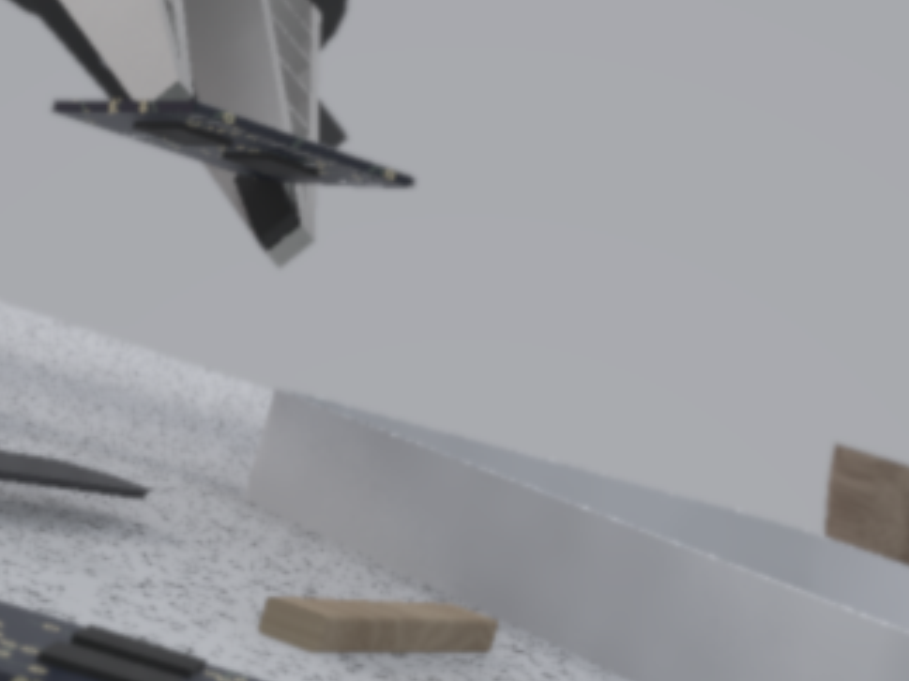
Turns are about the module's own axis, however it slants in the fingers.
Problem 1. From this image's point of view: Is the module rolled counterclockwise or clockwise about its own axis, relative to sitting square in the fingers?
Counterclockwise
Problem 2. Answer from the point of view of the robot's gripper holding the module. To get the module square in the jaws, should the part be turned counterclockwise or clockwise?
Counterclockwise
